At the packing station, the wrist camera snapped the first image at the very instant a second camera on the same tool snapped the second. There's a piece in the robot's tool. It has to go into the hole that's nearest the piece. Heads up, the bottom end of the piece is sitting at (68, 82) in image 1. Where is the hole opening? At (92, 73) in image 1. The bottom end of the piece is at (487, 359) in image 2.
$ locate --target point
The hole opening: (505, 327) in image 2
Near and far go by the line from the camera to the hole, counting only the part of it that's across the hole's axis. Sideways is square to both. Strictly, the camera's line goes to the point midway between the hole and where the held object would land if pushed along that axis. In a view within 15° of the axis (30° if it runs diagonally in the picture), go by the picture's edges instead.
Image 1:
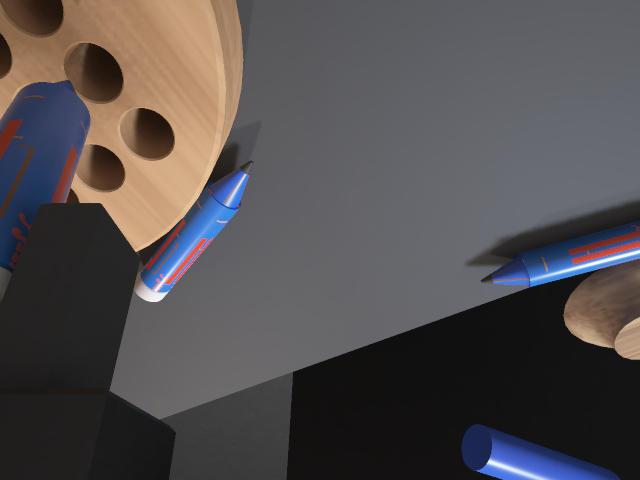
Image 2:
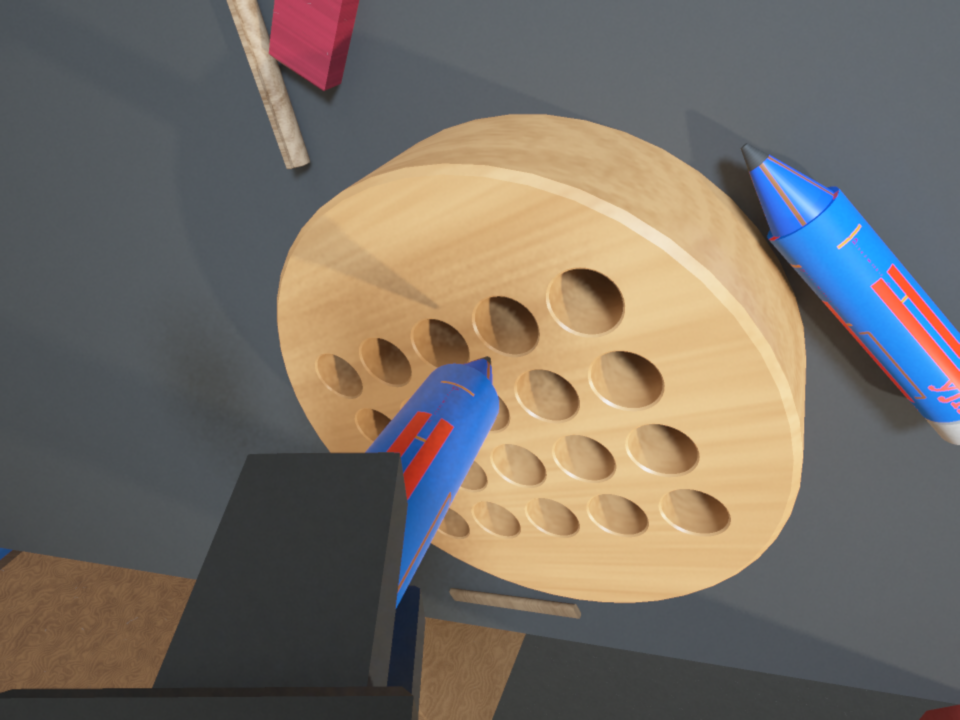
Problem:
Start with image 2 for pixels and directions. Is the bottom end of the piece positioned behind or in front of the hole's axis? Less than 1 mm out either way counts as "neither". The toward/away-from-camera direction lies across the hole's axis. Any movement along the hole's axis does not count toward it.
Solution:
Behind
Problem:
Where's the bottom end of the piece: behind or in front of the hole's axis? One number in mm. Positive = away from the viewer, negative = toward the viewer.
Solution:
2.4
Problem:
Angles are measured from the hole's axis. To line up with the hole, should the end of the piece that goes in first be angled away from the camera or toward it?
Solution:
toward
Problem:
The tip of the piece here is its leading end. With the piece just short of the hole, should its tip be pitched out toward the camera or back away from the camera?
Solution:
Out toward the camera
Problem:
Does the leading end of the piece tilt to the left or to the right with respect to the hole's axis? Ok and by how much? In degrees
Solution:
Left, 0.5 degrees
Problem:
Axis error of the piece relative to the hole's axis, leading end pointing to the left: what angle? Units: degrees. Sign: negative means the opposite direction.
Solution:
0.5
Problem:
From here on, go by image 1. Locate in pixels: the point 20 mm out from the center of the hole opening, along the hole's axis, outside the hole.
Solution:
(63, 91)
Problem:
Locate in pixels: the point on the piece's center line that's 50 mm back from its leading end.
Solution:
(26, 171)
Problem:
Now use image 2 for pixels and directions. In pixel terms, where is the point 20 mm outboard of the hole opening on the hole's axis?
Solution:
(473, 371)
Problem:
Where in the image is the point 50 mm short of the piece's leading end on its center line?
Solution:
(411, 473)
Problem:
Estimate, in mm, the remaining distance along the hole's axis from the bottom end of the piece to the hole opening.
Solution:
11.3 mm
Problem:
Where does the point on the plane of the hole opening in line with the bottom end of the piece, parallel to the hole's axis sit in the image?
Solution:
(504, 335)
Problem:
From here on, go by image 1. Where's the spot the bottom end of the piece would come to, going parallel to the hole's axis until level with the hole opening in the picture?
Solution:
(84, 73)
